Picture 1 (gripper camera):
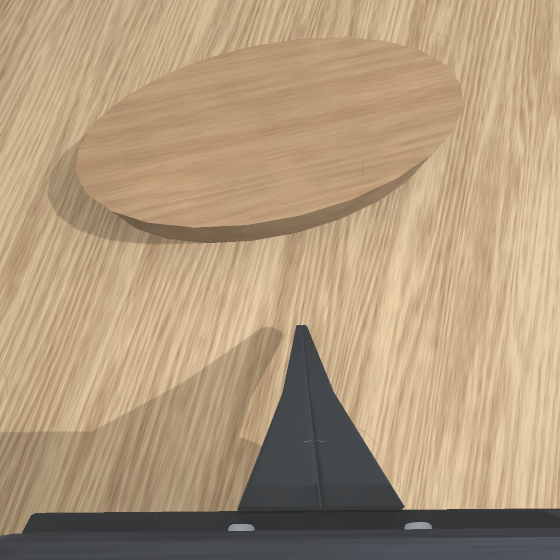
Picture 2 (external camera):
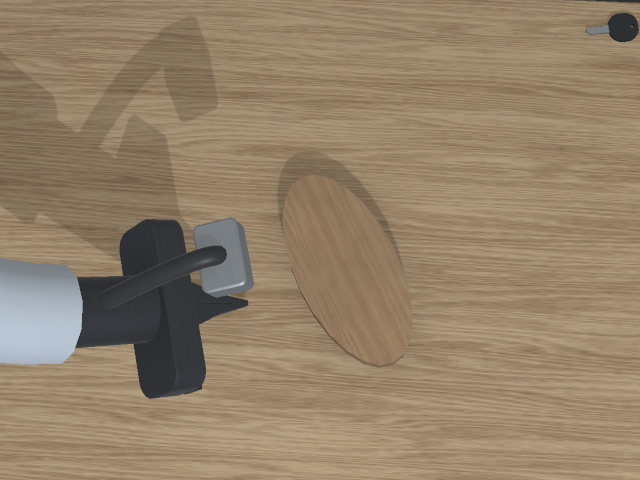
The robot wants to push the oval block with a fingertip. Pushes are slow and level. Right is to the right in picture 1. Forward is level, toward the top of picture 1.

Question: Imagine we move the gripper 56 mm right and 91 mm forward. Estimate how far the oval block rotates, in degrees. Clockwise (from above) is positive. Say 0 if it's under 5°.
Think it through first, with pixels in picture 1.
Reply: The push goes from (301, 328) to (414, 137).
In picture 1, it goes mostly up.
The center of mass is at (275, 142).
The push's line passes right of the center of mass.
Pushing up, right of the center of mass, turns it counterclockwise.
Answer: -11
